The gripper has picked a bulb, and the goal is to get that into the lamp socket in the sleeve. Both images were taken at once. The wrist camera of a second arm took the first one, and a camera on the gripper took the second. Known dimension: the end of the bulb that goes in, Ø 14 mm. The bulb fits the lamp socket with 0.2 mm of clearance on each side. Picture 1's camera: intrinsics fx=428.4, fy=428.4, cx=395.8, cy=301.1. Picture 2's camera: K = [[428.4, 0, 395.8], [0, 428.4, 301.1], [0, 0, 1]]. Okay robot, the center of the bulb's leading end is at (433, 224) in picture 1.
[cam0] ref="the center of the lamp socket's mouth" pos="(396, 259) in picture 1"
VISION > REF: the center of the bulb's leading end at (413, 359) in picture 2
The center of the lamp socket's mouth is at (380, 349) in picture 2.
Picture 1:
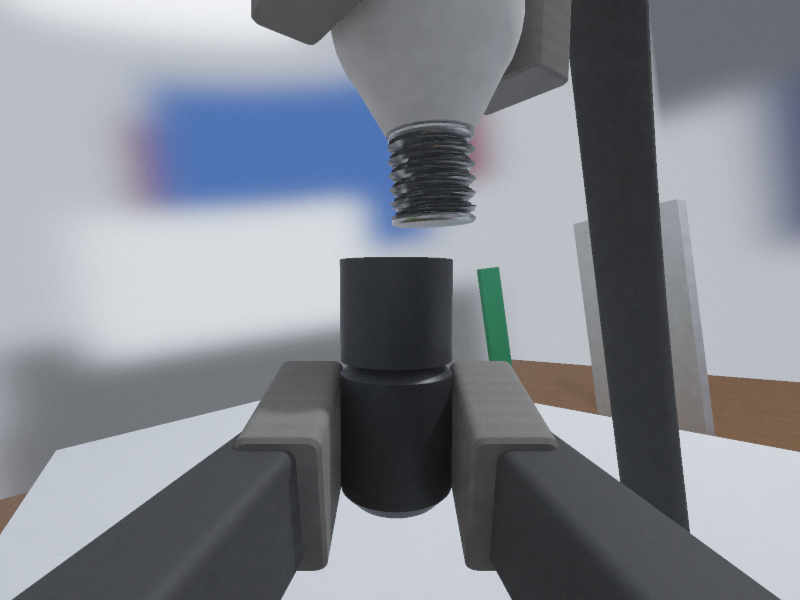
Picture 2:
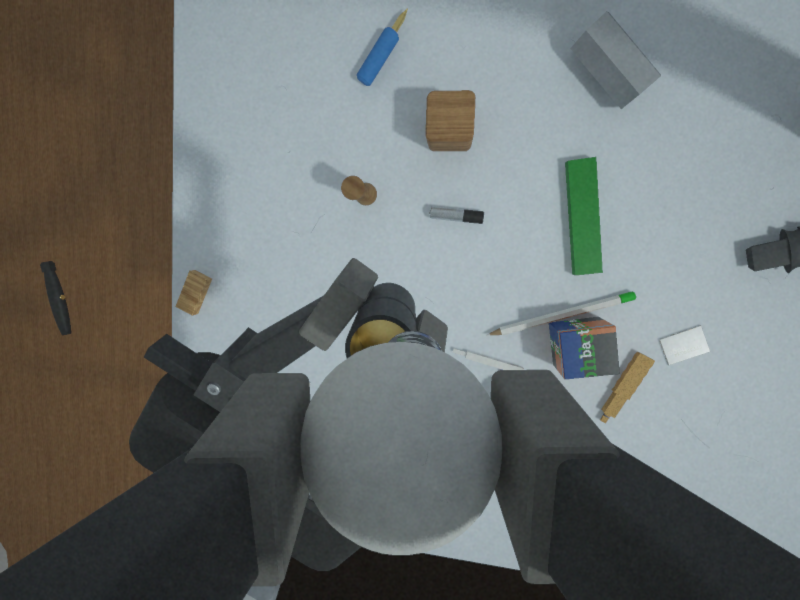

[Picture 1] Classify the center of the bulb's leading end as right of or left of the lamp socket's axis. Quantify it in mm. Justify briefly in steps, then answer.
Leading end at (433, 224), lamp socket at (396, 259)
Gap along the axis ≈ 5.9 mm
Pushed straight in, it lands at (433, 261)
Its miss has a component of 37.2 px right
Scale that way ≈ 6.42 px/mm
Offset = 37.2 / 6.42 = 5.8 mm
Final answer: Right, 5.8 mm
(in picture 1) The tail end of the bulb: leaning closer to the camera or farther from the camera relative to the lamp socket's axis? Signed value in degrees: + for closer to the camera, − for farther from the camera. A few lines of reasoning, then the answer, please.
Leading end at (433, 224)
30 mm back along its center line: (425, 28)
If it were straight, that would be at (434, 31)
The difference has a component of 4.3 px closer to the camera
At about 3.75 px/mm, that's 4.3 / 3.75 = 1.1 mm
Its tail end leans asin(1.1 / 30) = 2° that way, so its leading end points farther from the camera
Final answer: 2
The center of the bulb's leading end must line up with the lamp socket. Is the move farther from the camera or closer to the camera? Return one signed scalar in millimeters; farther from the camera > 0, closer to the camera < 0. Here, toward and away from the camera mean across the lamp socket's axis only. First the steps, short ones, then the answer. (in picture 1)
Picture 1: leading end at (433, 224), lamp socket at (396, 259)
Picture 2: leading end at (413, 359), lamp socket at (380, 349)
Let g be the gap along the axis, d the offset away from picture 1's camera, and s the offset to the right in picture 1
s ≈ 5.8 mm
In picture 1 it looks 5.7 mm out along the axis: 1.0 g - 0.05 d = 5.7
In picture 2 it looks 0.8 mm out along the axis: 0.37 g - 0.82 d + 0.44 s = 0.8
Solving: g = 5.9 mm, d = 4.8 mm
Final answer: -4.8
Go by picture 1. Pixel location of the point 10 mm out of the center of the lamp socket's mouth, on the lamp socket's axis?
(396, 192)
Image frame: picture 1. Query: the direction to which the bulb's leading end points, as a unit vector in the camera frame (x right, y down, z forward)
[0.05, 1.00, 0.09]
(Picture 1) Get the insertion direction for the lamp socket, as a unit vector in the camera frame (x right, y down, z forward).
[0.00, 1.00, 0.05]
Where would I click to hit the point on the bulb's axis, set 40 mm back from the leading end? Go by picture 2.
(395, 478)
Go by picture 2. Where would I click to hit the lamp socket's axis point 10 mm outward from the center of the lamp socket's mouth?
(377, 366)
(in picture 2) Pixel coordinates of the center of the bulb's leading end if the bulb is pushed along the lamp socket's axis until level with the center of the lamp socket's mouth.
(412, 349)
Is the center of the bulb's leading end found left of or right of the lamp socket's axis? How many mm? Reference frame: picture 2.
Right, 7.5 mm
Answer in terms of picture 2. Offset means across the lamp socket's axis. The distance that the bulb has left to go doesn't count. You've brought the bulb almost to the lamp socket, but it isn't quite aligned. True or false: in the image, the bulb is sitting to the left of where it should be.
False
